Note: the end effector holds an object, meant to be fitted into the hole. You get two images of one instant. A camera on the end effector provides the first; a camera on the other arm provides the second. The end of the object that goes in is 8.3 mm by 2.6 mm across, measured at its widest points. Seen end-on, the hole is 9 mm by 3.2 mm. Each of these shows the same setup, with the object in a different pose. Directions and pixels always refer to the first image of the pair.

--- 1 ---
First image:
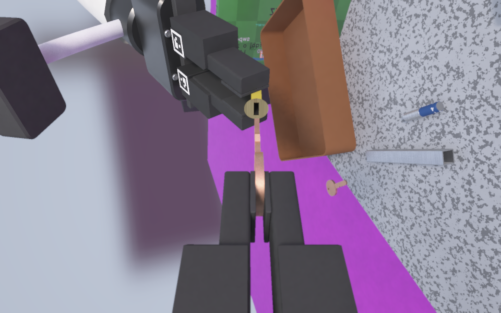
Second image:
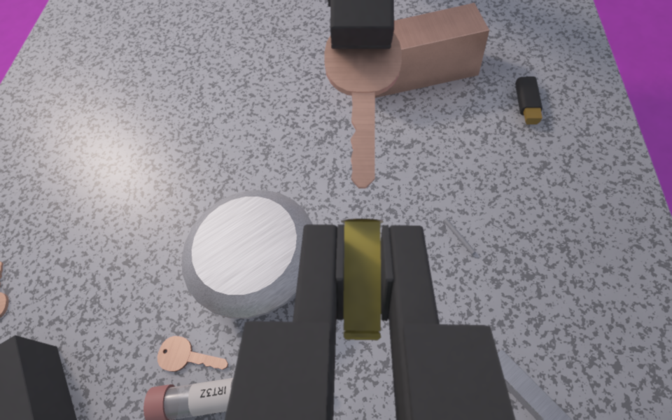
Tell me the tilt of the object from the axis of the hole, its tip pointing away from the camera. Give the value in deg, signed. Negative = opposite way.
0

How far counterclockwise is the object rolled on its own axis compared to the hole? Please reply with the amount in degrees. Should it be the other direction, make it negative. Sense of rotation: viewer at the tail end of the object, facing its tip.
0
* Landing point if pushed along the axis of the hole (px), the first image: (256, 108)
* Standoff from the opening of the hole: 11.7 mm

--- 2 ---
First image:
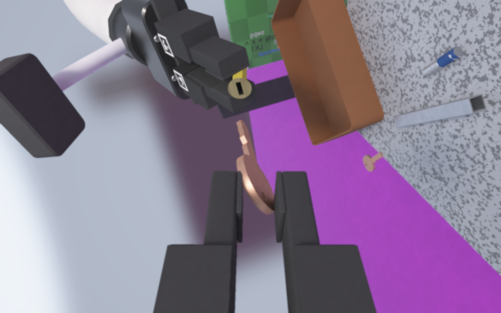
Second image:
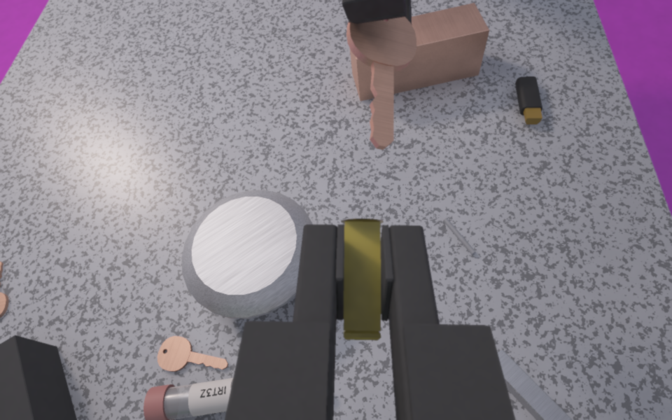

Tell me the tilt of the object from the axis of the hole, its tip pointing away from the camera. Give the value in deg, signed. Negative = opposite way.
1

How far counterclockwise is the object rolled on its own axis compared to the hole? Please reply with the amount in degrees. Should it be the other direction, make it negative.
18
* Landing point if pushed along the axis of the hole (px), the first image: (241, 97)
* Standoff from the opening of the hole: 25.8 mm

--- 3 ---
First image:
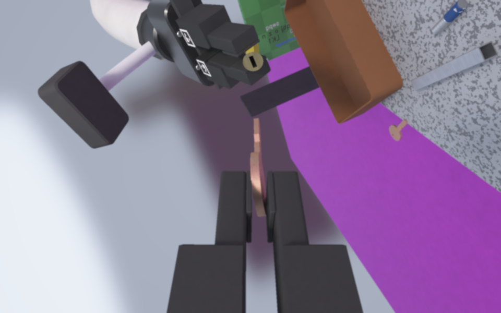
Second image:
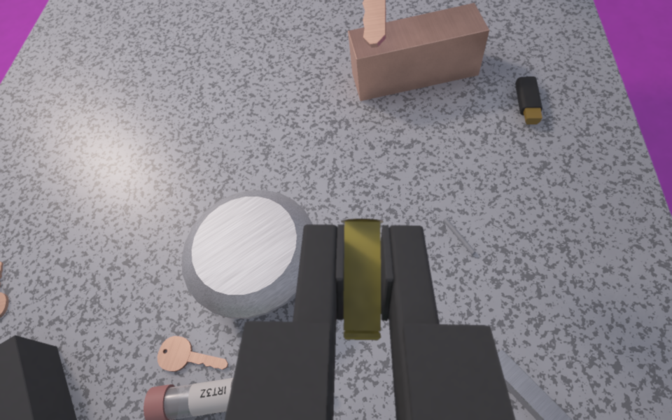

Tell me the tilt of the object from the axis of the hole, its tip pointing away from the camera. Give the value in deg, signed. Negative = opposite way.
0

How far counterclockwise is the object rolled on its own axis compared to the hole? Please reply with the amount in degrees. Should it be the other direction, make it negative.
-13
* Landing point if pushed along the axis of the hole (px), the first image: (255, 66)
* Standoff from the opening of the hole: 64.4 mm

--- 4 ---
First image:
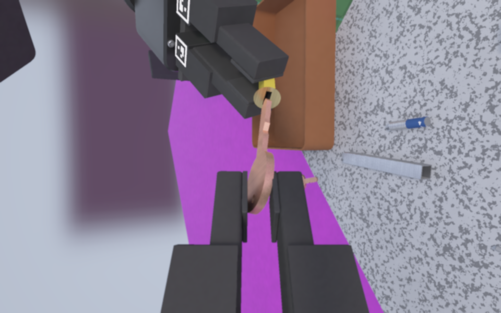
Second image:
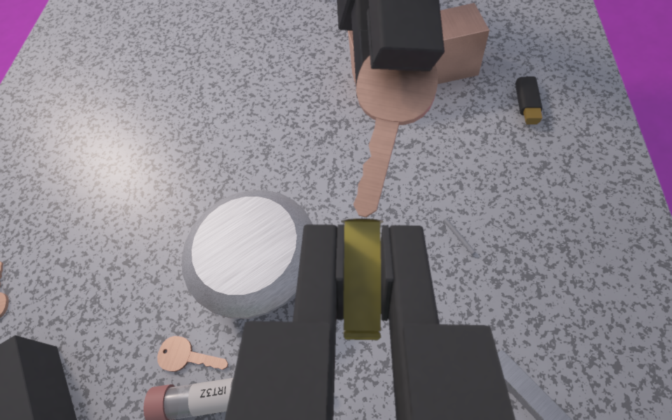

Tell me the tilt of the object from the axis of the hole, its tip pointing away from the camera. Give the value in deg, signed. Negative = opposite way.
-13

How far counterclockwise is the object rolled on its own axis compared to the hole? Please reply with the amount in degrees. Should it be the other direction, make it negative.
-8
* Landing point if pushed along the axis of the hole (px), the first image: (267, 98)
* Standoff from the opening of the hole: 2.0 mm

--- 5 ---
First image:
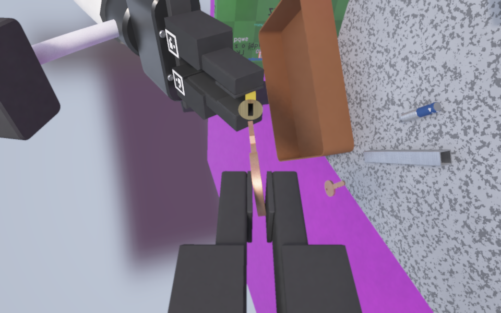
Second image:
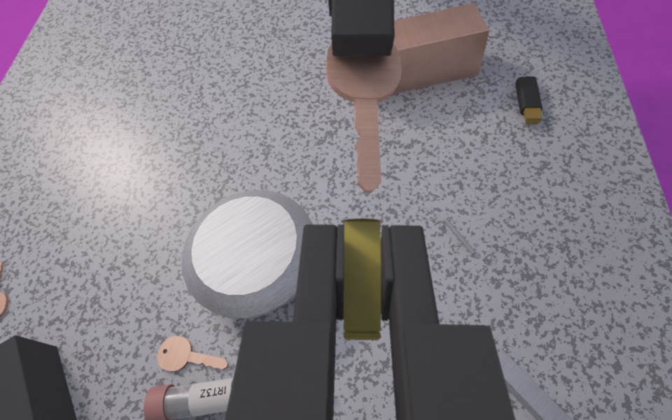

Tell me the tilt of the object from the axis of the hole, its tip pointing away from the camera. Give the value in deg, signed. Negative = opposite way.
2

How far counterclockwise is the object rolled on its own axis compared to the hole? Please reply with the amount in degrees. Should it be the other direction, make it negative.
8
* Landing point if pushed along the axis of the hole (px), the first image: (250, 112)
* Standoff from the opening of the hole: 10.5 mm
